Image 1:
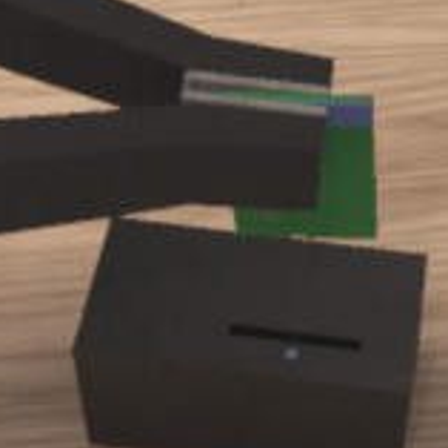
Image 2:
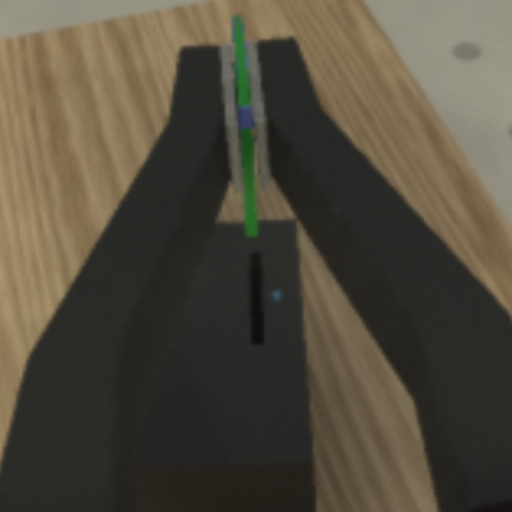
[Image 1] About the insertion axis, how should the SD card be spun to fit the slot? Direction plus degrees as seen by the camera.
CW 3.0°
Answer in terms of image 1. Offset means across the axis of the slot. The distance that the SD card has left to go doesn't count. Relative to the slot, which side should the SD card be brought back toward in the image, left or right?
Left
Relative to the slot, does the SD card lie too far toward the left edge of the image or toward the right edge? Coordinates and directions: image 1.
It lies too far toward the right edge.
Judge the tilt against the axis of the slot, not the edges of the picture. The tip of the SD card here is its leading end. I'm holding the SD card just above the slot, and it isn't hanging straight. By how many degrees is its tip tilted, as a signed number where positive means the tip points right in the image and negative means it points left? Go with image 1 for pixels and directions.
3.6°
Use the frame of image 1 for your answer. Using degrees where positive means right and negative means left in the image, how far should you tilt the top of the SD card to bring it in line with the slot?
3.6°
